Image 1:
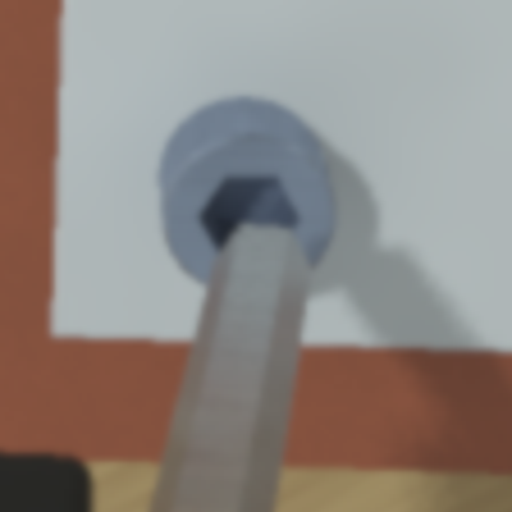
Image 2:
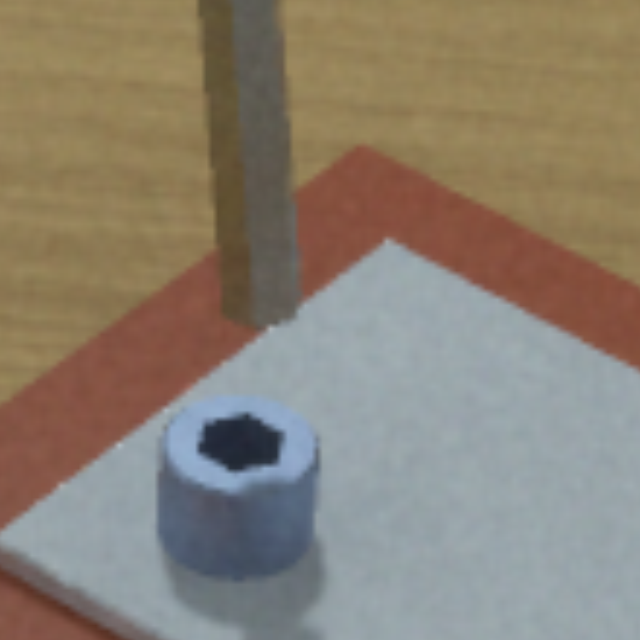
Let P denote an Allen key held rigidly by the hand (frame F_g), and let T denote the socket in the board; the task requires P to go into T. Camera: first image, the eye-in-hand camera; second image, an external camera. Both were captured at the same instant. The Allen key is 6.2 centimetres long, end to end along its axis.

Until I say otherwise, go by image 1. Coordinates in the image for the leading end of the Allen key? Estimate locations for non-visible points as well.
[263, 263]
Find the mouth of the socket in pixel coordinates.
[249, 218]
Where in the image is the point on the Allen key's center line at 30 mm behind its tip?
[222, 457]
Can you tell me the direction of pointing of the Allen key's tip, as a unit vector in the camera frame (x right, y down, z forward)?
[0.16, -0.37, 0.92]
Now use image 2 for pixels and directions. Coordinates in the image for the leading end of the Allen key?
[262, 310]
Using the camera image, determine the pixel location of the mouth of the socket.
[240, 442]
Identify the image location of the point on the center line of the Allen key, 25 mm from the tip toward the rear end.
[242, 41]
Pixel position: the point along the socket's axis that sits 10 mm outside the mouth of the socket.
[247, 347]
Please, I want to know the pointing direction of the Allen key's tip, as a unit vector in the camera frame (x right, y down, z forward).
[0.02, 0.84, 0.54]
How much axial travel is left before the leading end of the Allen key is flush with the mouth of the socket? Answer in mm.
12.9 mm
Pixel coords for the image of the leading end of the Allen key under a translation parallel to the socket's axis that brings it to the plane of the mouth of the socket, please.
[253, 433]
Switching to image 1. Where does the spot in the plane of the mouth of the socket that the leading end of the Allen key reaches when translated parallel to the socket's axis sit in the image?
[251, 198]
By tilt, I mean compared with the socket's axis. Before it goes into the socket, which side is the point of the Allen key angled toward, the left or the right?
It's angled toward the right.
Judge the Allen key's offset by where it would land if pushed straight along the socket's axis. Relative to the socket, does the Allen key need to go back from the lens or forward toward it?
Back from the lens, 1.5 mm.
